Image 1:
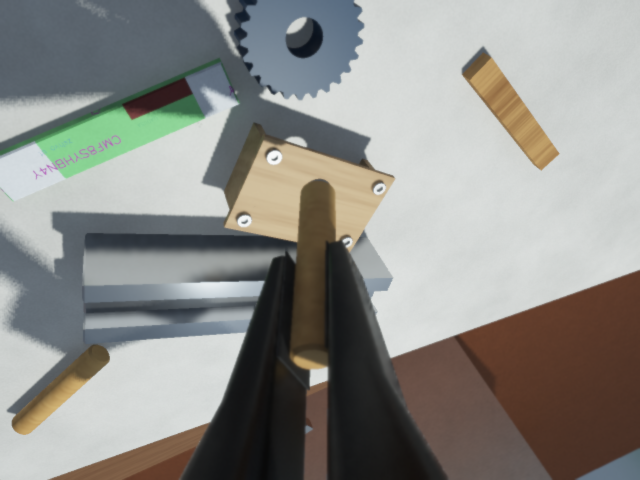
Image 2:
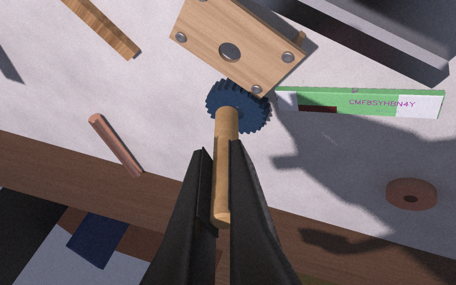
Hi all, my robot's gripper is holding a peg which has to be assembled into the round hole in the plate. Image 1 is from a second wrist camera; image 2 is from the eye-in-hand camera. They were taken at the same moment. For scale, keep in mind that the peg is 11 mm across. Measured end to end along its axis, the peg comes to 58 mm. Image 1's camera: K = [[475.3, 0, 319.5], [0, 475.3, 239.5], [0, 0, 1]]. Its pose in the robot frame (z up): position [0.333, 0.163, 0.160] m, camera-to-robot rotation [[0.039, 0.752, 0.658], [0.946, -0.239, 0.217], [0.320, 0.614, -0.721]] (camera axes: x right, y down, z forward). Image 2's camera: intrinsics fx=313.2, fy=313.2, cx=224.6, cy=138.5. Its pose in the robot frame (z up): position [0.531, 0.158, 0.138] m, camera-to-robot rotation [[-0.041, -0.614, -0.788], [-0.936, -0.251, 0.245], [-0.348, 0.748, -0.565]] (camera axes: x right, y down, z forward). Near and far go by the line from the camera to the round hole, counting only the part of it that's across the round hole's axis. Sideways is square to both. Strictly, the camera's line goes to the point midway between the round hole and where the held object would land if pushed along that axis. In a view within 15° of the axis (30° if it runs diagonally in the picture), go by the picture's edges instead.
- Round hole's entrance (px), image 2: [229, 52]
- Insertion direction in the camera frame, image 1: [-0.32, -0.61, 0.72]
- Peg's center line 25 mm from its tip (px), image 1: [316, 251]
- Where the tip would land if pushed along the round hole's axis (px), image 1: [296, 156]
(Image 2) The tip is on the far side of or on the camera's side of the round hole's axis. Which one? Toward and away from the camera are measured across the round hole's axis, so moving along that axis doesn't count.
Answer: Far side
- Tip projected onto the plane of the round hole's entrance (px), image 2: [242, 82]
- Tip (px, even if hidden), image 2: [226, 113]
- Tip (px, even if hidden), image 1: [318, 192]
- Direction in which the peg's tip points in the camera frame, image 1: [0.01, -0.73, 0.69]
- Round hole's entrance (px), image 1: [316, 192]
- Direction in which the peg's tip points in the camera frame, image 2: [0.01, -0.73, 0.69]
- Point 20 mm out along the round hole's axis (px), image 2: [214, 79]
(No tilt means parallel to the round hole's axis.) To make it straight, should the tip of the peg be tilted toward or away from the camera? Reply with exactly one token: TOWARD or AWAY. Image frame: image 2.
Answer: TOWARD
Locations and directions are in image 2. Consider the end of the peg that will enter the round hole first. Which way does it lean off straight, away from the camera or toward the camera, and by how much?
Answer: Away from the camera, 13°
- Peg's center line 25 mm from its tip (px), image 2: [226, 152]
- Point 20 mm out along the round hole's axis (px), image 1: [334, 223]
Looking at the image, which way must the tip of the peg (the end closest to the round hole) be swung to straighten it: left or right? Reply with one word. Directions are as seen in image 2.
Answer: right
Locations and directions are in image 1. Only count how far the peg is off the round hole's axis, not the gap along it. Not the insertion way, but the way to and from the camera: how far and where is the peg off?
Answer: 18 mm too close to the camera
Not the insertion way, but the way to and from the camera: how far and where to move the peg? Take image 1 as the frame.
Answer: 18 mm farther from the camera
